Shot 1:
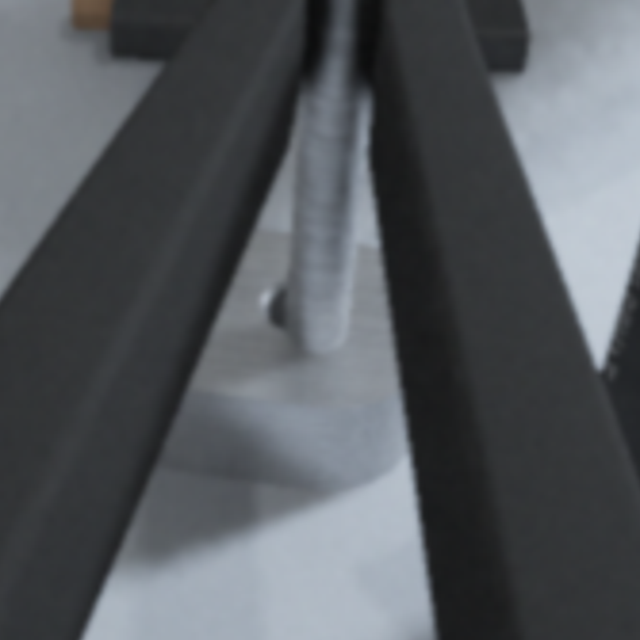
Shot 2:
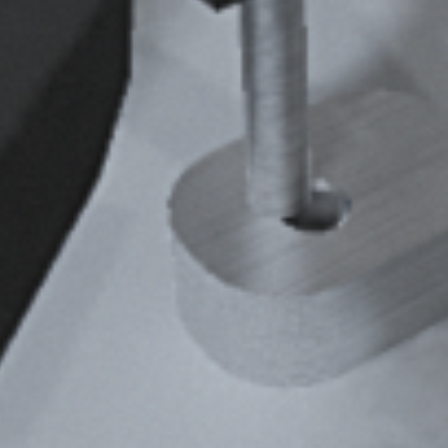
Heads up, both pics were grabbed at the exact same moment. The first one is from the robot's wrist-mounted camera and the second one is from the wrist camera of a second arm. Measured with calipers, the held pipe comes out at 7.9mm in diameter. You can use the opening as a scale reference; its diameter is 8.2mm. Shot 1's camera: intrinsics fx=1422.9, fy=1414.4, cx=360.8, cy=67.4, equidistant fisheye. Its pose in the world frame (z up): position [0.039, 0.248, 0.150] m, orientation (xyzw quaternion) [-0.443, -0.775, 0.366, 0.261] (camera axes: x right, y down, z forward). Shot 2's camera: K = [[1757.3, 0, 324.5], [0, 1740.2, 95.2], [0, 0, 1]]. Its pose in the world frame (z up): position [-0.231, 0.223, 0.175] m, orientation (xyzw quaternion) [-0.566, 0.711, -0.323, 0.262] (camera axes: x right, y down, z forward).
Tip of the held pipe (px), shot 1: (315, 329)
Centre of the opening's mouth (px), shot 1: (298, 305)
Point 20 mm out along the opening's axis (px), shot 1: (306, 190)
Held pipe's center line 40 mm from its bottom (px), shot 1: (337, 78)
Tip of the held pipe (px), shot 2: (278, 197)
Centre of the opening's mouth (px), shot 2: (313, 206)
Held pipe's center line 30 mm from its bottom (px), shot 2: (272, 15)
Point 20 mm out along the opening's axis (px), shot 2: (311, 88)
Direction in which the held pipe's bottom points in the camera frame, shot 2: [0.01, 0.76, 0.65]
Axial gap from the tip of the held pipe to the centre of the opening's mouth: 0.2 mm
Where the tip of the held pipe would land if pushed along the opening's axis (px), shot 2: (278, 198)
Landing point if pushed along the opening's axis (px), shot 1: (315, 330)
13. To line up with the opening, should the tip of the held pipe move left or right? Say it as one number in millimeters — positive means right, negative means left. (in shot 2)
4.4
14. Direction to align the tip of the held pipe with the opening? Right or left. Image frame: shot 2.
Right
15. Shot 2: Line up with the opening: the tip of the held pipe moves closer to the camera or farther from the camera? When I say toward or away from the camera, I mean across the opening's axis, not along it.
Closer
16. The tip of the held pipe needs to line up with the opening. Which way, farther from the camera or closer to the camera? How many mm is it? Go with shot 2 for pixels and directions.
Closer, 1.7 mm
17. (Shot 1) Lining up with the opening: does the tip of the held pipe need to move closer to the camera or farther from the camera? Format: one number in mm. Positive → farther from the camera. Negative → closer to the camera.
4.1
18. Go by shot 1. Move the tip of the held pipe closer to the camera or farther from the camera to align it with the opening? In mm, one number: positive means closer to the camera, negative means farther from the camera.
-4.1
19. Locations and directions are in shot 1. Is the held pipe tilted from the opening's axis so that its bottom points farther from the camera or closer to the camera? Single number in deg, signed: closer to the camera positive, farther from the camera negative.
0.0
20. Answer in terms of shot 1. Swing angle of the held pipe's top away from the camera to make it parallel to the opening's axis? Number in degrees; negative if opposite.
0.0
